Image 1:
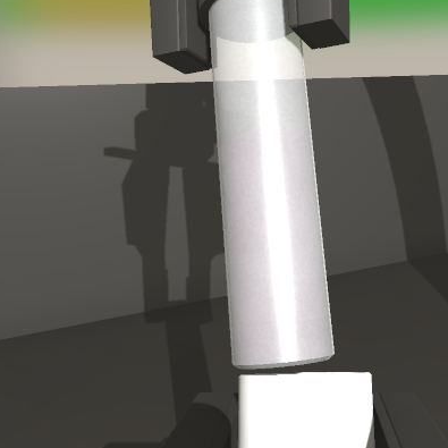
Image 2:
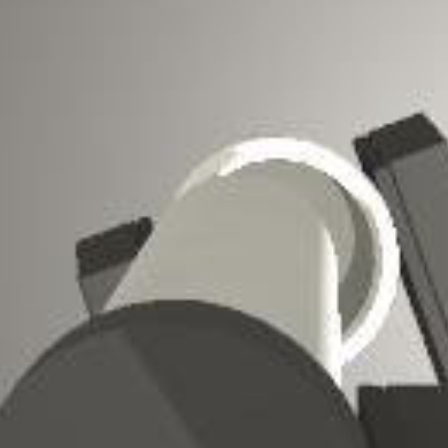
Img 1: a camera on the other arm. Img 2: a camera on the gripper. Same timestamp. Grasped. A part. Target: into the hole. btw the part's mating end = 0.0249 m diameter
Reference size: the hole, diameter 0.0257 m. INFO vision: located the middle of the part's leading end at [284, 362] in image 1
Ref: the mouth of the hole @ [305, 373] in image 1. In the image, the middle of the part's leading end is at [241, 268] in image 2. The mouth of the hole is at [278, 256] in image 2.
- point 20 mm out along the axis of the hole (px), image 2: [281, 269]
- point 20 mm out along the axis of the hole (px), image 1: [303, 290]
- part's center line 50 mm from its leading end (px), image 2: [216, 361]
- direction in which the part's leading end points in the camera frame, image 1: [0.10, 0.98, -0.19]
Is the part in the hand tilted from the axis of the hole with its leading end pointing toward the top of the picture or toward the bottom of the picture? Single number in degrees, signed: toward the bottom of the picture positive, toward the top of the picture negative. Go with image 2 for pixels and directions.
-6.0
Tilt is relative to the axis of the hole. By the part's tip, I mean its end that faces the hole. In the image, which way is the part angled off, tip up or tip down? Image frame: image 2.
Tip up
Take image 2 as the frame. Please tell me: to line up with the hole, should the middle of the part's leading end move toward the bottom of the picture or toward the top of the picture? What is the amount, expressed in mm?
up, 1.3 mm
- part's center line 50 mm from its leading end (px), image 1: [266, 165]
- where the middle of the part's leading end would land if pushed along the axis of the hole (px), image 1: [284, 373]
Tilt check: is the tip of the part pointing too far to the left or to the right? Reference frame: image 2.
right
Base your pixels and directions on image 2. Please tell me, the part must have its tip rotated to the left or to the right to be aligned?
To the left.
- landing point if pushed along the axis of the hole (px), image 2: [242, 267]
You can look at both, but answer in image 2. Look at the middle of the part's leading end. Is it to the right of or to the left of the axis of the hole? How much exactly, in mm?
left, 4.9 mm
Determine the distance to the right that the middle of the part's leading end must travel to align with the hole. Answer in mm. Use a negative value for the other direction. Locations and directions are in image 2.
4.9
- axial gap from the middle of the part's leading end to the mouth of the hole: 2.6 mm
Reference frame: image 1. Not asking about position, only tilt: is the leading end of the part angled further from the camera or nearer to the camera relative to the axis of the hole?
further
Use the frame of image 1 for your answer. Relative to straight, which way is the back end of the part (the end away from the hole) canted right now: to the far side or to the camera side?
Camera side
